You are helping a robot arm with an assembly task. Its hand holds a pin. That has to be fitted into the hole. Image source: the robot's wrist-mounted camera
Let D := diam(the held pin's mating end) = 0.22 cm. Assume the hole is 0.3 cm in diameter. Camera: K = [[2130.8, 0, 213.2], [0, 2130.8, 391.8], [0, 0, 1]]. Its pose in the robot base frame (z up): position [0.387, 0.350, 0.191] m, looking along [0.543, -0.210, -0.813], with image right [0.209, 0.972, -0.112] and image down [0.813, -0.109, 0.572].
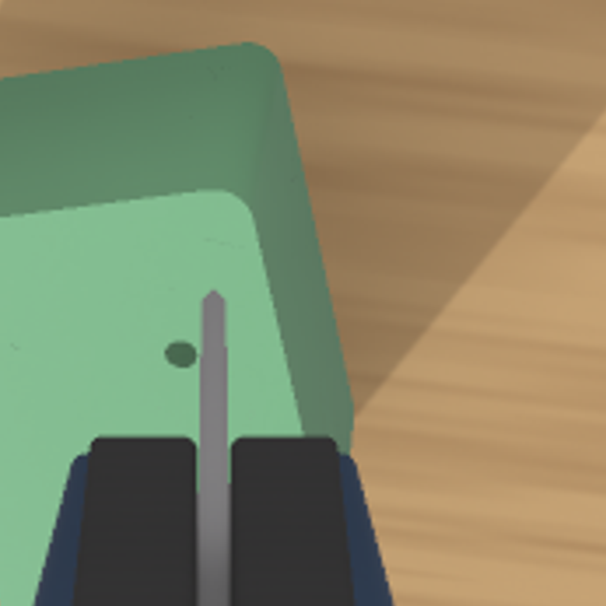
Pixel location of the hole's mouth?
[181, 354]
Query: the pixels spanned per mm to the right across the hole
10.8
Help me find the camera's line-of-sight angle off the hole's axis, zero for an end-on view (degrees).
35°
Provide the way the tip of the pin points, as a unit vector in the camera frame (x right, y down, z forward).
[0.00, -0.45, 0.89]
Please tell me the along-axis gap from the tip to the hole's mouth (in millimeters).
4.3 mm
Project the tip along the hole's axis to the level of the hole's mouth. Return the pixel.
[219, 263]
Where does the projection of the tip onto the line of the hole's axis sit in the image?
[175, 381]
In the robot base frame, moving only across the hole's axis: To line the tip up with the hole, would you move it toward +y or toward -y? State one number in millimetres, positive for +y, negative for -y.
-5.5
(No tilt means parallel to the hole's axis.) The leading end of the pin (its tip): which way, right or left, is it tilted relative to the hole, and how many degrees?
Left, 5°
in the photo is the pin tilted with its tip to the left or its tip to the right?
left
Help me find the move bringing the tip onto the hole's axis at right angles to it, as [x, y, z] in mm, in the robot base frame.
[9.1, -5.5, 0.0]
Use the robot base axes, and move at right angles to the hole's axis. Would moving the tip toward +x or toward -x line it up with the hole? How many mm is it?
+x, 9.1 mm
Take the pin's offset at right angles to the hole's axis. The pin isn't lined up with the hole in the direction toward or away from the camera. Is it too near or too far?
Too near
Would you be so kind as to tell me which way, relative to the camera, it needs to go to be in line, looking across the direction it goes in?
Away from the camera
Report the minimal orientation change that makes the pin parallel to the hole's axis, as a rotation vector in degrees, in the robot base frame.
[8, 7, 0]
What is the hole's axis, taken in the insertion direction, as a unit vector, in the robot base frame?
[0.00, 0.00, -1.00]
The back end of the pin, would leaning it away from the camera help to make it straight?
Yes
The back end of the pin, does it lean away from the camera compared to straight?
No
